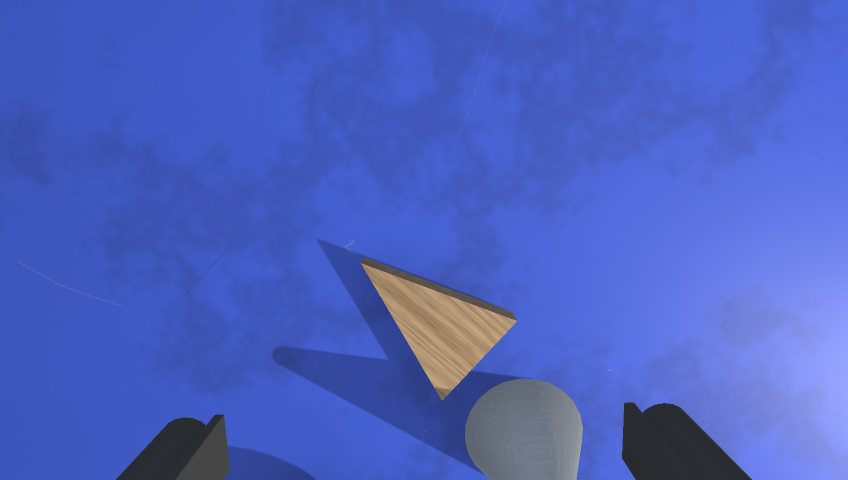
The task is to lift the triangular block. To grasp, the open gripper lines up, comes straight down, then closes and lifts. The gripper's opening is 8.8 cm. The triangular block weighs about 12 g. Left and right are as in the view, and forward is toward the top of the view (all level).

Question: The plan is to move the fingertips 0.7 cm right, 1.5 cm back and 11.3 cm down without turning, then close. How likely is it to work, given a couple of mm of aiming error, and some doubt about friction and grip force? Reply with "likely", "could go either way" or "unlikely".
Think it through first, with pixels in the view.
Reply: Open fingertips: (341, 329) and (539, 323)
Their height above the table: 0.6 cm
Way in: clear.
The fingers overlap it by 0.6 cm from their tips.
Width at the pads: 5.2 cm
Once gripped, the pads press on it about 15° from head-on.
Weight: about 12 g
Center of mass: (440, 324), 0.6 cm horizontally from the middle of where it's gripped
The pads can hold that.
Answer: likely
